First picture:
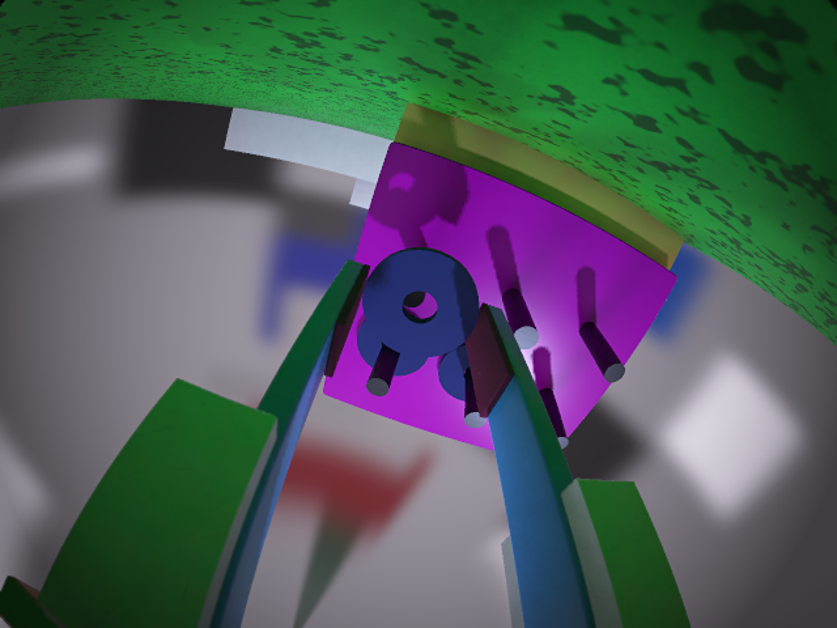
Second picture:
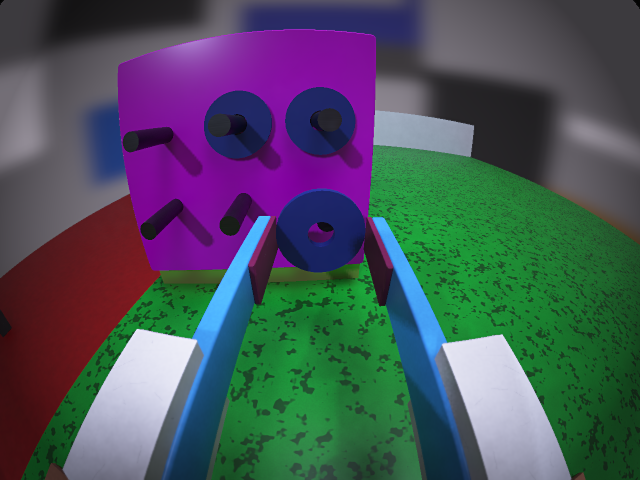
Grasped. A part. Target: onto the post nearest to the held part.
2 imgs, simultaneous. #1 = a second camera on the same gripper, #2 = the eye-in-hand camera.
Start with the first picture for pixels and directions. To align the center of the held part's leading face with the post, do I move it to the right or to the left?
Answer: Left

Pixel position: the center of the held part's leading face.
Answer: (421, 302)

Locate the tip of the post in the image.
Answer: (410, 294)

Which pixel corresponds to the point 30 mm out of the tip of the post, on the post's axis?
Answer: (396, 333)

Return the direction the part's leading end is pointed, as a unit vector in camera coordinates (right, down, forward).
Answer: [0.13, -0.45, 0.88]

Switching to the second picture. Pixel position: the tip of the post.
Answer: (327, 221)

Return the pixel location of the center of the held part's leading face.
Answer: (320, 230)

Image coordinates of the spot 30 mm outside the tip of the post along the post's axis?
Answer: (338, 252)

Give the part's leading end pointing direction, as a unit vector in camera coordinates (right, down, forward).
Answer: [-0.10, -0.47, 0.88]

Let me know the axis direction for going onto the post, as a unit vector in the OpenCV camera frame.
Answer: [-0.10, -0.47, 0.88]

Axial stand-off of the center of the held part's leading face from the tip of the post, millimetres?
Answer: 7.0 mm

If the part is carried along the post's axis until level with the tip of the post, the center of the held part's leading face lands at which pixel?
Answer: (318, 225)

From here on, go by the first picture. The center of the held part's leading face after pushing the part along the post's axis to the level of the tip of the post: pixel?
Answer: (423, 295)
